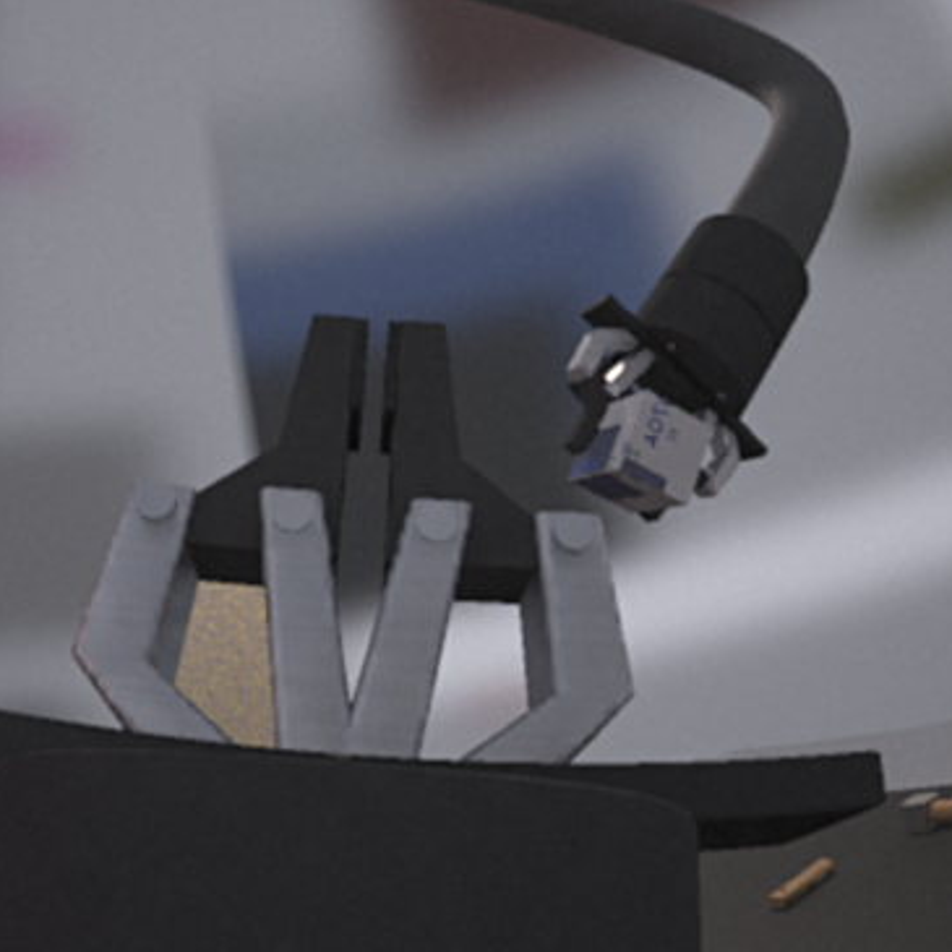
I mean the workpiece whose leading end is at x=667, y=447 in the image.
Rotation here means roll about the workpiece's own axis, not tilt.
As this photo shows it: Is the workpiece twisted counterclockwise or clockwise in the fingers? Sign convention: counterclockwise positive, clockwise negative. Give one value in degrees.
14
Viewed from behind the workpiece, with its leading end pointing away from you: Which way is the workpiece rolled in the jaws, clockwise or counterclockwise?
clockwise
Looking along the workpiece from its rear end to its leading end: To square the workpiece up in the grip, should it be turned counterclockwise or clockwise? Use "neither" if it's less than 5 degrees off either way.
counterclockwise
